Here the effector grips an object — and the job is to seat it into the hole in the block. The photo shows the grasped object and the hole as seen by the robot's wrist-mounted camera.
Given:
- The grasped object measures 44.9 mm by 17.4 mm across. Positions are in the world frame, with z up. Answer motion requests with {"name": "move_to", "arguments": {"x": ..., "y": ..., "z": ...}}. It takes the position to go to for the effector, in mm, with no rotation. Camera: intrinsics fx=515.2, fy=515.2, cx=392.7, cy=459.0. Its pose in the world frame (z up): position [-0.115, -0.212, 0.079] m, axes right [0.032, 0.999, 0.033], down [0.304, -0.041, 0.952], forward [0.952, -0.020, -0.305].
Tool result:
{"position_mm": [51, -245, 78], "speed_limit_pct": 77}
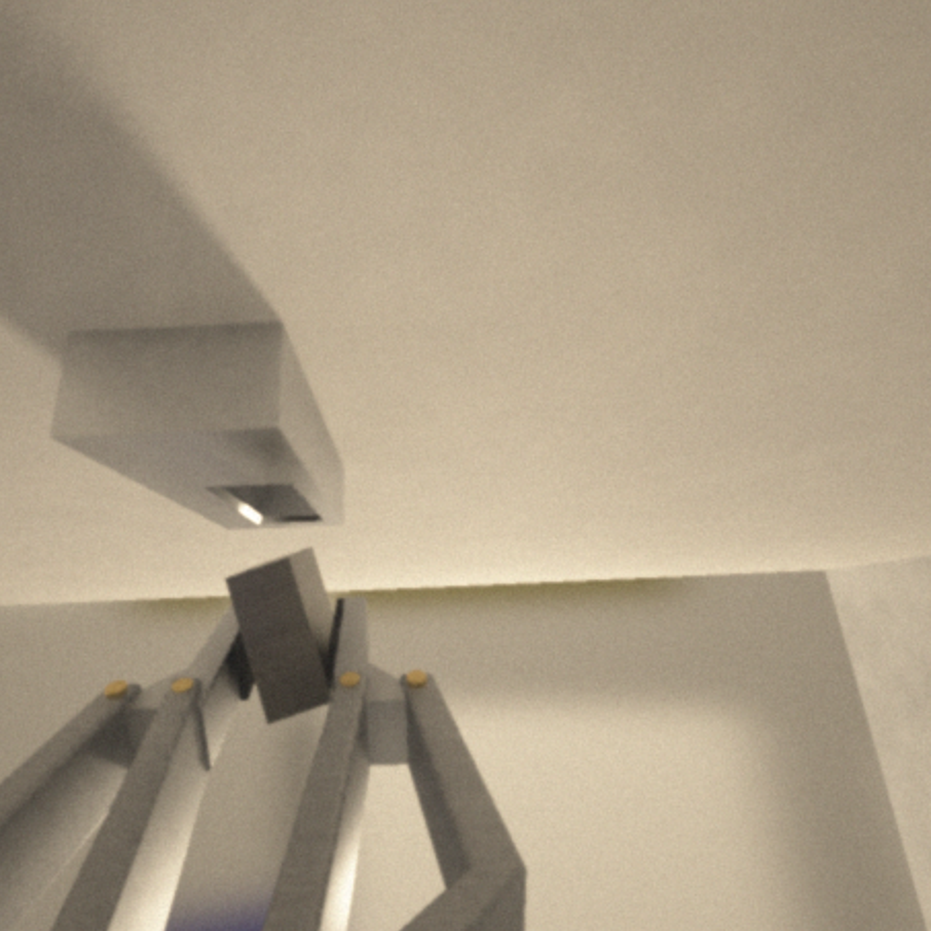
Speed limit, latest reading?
77%
